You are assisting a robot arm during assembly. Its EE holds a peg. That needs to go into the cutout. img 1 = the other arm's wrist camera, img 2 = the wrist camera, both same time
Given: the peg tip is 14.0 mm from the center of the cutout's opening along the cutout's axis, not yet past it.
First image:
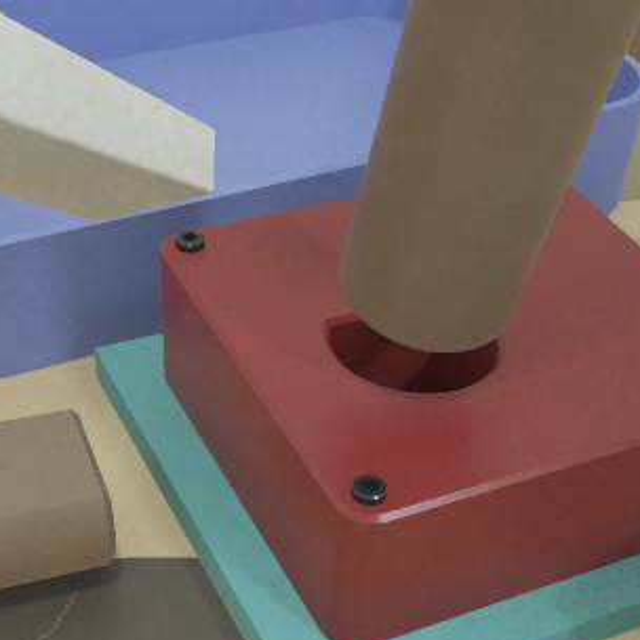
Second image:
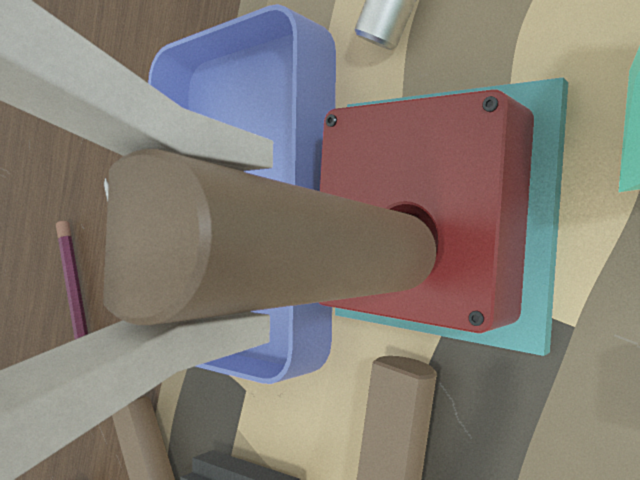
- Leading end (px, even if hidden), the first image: (424, 292)
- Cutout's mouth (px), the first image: (414, 335)
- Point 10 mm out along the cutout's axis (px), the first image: (422, 285)
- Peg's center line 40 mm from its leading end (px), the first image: (502, 68)
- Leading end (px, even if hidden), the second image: (398, 252)
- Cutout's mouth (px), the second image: (403, 240)
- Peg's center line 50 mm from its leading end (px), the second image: (338, 248)
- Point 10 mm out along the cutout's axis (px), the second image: (389, 240)
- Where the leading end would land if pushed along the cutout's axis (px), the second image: (417, 252)
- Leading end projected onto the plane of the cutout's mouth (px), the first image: (413, 363)

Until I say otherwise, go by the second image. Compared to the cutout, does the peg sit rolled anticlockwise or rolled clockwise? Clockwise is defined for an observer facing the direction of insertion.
Anticlockwise

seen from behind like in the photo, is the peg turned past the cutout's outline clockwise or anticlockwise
anticlockwise

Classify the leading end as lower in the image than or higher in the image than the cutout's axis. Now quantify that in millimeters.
Lower, 4.2 mm

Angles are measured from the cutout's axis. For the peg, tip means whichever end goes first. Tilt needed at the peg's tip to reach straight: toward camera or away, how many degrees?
Toward, 11°

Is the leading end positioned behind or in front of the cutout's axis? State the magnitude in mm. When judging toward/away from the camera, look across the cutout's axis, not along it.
In front, 6.4 mm

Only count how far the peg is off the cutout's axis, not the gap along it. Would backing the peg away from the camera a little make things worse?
No
